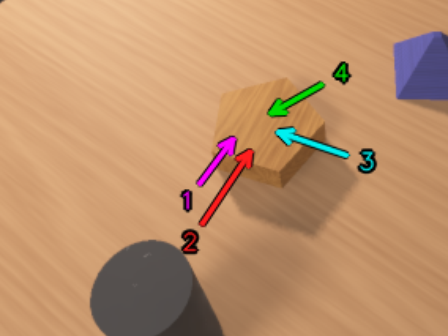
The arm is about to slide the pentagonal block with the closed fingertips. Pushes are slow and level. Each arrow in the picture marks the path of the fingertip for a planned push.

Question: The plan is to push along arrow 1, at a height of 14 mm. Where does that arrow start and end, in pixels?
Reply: From (199, 183) to (232, 139)

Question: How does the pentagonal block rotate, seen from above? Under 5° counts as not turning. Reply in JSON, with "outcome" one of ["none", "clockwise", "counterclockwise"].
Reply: {"outcome": "clockwise"}
